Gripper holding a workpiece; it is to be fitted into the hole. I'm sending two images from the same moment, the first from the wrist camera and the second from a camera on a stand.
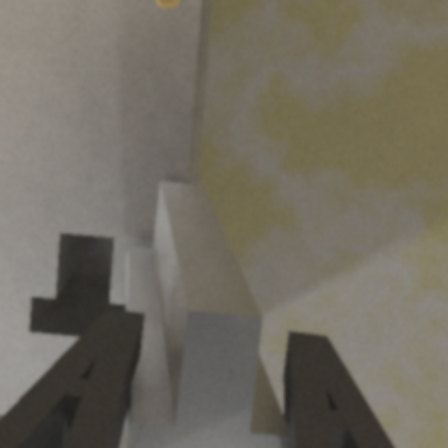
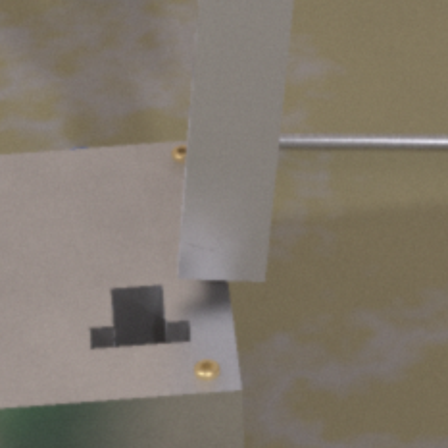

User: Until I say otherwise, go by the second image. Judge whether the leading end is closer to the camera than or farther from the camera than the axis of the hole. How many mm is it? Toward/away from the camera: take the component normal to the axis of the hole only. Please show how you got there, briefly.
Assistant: The second image: leading end at (219, 255), hole at (138, 315)
The first image: leading end at (176, 229), hole at (83, 286)
Let g be the gap along the axis, d the offset away from the second image's camera, and s the offset to the right in the second image
s ≈ 15.0 mm
In the second image it looks 9.6 mm out along the axis: 0.81 g + 0.59 d - 0.01 s = 9.6
In the first image it looks -16.0 mm out along the axis: 0.27 g - 0.86 d - 0.44 s = -16.0
Solving: g = 3.3 mm, d = 12.0 mm
Final answer: farther, 12.0 mm
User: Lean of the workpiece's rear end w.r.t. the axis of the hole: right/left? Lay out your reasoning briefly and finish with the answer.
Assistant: Leading end at (219, 255)
50 mm back along its center line: (241, 9)
If it were straight, that would be at (207, 10)
The difference has a component of 34.2 px right
At about 5.97 px/mm, that's 34.2 / 5.97 = 5.7 mm
Its rear end leans asin(5.7 / 50) = 7° that way, so its leading end points left
Final answer: right
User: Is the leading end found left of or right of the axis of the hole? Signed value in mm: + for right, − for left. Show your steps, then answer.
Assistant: Leading end at (219, 255), hole at (138, 315)
Gap along the axis ≈ 3.3 mm
Pushed straight in, it lands at (220, 270)
Its miss has a component of 84.2 px right
Scale that way ≈ 5.63 px/mm
Offset = 84.2 / 5.63 = 15.0 mm
Final answer: 15.0
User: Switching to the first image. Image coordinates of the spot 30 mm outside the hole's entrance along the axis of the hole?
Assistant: (52, 333)
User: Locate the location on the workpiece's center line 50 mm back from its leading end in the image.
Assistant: (195, 306)
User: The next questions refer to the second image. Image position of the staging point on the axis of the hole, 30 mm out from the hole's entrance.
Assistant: (128, 172)
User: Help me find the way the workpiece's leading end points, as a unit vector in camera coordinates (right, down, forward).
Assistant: [-0.06, 0.81, 0.58]
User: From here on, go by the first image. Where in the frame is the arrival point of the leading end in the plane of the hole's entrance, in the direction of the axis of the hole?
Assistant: (178, 225)
